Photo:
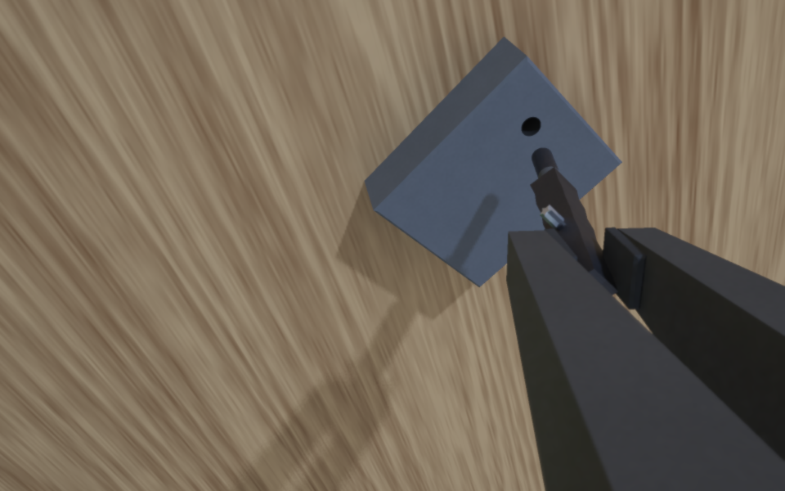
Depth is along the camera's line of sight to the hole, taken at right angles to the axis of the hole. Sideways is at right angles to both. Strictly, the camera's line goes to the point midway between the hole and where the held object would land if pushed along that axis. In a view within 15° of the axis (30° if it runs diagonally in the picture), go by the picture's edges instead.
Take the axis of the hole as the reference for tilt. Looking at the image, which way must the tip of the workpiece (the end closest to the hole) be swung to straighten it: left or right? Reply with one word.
left
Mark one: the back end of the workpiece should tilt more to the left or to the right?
right
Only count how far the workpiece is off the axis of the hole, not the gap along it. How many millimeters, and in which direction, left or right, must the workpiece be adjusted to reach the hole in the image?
2.6 mm, right
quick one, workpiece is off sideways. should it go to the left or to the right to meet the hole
to the right
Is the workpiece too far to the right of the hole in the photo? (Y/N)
N
